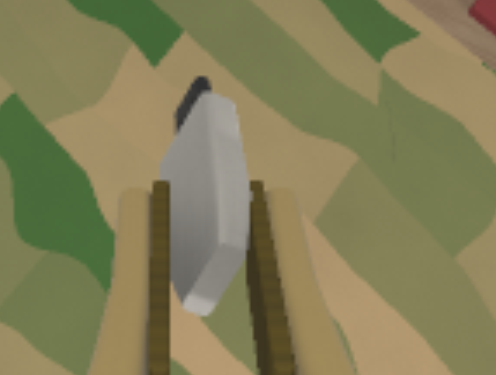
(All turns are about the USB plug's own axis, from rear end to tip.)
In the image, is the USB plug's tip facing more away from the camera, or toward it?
Away
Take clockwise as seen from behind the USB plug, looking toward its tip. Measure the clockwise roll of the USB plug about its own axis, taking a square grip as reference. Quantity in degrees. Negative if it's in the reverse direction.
+27
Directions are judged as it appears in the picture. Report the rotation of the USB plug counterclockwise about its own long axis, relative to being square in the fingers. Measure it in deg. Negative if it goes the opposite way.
-27
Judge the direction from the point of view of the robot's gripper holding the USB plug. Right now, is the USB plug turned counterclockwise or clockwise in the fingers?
Clockwise
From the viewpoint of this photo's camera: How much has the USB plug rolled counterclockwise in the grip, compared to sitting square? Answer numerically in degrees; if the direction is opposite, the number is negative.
-27
